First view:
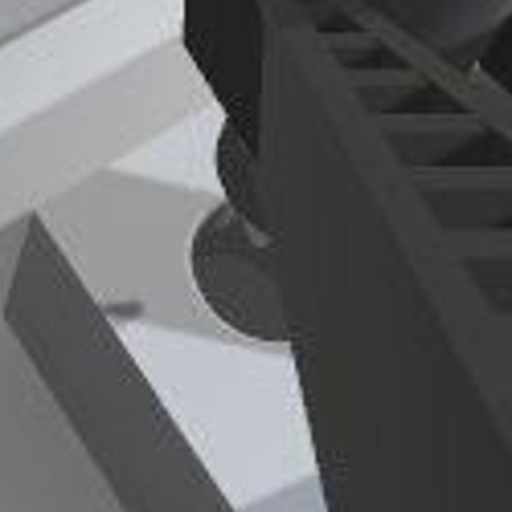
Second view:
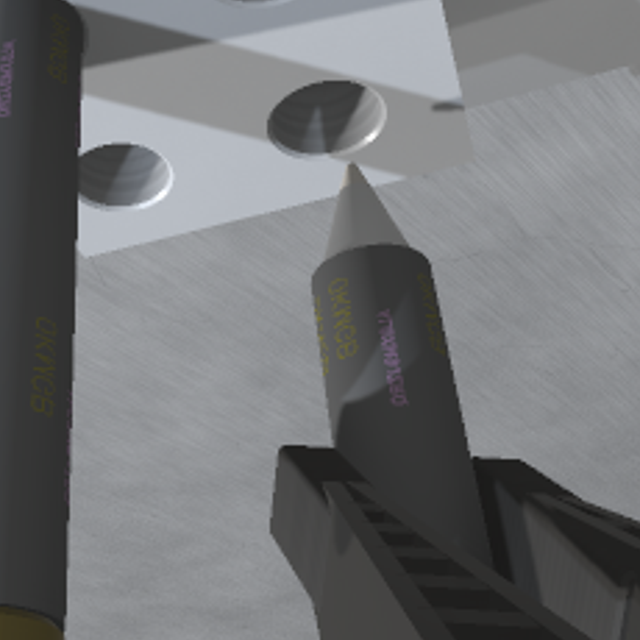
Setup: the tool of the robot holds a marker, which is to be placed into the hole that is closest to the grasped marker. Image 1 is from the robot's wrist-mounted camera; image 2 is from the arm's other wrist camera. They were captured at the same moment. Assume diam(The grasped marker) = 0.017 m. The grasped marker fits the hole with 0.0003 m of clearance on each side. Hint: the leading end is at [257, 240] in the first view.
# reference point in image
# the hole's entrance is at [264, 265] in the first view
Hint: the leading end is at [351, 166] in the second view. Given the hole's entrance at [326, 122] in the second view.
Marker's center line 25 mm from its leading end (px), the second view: [374, 300]
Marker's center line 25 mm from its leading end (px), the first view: [305, 152]

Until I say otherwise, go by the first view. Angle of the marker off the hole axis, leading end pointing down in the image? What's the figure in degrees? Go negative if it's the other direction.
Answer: 1
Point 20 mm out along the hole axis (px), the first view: [305, 205]
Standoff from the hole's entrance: 9.3 mm
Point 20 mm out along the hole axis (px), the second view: [339, 219]
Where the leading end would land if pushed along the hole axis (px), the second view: [344, 122]
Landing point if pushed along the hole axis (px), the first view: [240, 266]

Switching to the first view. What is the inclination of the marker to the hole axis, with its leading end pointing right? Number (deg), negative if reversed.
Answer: 1
